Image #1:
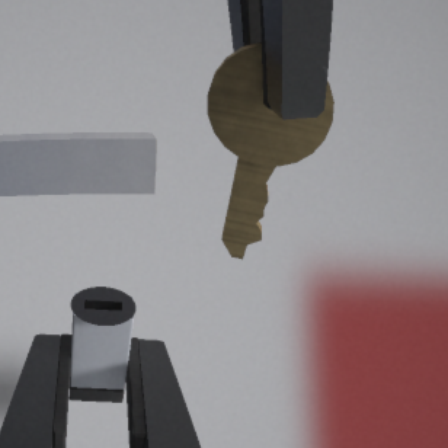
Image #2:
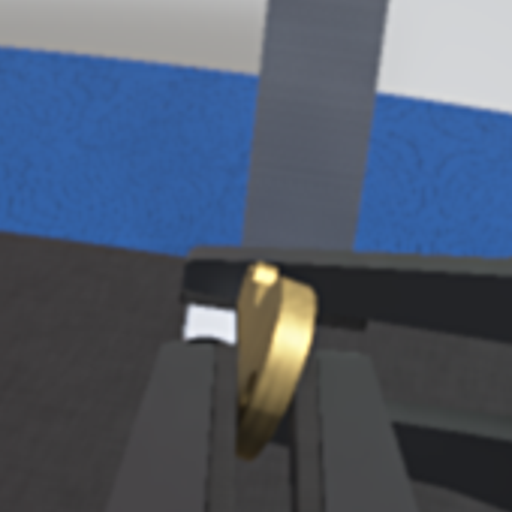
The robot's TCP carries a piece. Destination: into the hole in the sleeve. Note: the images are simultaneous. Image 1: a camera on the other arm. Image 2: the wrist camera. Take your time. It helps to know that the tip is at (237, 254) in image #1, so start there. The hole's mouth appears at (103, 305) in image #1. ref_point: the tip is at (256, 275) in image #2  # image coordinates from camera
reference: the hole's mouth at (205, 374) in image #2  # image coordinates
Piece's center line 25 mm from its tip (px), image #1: (267, 121)
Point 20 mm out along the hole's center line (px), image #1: (111, 213)
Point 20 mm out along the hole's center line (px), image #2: (201, 440)
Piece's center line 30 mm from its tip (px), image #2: (263, 378)
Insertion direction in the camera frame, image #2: [-0.04, -0.43, 0.90]
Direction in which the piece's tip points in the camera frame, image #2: [-0.06, -0.43, 0.90]
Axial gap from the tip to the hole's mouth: 16 mm
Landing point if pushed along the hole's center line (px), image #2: (254, 235)
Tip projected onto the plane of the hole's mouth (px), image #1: (220, 325)
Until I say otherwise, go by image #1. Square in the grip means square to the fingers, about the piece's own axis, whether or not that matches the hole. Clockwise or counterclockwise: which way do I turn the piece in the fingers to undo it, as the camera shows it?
counterclockwise
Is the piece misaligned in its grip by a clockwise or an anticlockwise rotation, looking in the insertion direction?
Clockwise
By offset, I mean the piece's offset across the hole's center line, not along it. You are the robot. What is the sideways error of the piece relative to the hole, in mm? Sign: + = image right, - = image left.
+23 mm
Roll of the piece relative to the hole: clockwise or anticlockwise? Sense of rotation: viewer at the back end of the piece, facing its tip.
Clockwise
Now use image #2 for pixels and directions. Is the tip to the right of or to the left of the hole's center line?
Right
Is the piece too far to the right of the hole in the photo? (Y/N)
Y
